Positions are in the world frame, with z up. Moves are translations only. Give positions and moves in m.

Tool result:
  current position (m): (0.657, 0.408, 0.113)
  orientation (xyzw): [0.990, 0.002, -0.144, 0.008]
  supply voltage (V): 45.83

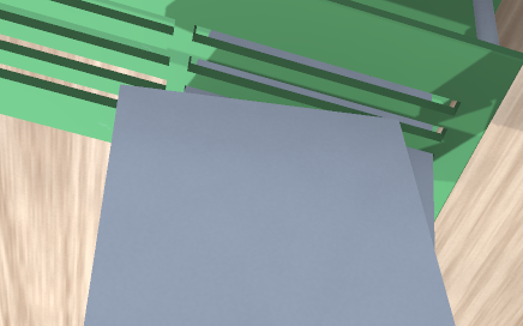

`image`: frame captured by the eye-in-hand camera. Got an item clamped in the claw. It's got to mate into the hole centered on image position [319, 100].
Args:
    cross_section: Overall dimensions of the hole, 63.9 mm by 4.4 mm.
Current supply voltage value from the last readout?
45.83 V

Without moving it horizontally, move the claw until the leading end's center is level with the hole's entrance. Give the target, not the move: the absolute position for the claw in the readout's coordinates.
(0.657, 0.408, 0.103)

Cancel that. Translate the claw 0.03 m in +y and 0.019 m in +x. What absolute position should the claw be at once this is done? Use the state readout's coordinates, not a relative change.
(0.676, 0.438, 0.113)
